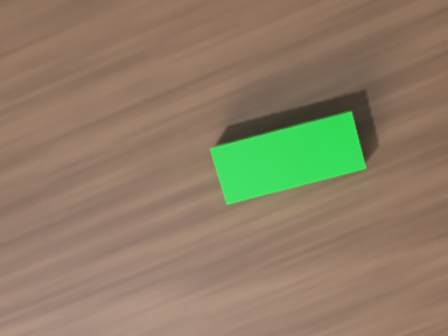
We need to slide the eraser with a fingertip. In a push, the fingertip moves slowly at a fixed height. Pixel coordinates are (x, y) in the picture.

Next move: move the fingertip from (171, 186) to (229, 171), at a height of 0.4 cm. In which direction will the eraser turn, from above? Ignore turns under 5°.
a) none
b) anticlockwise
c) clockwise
a
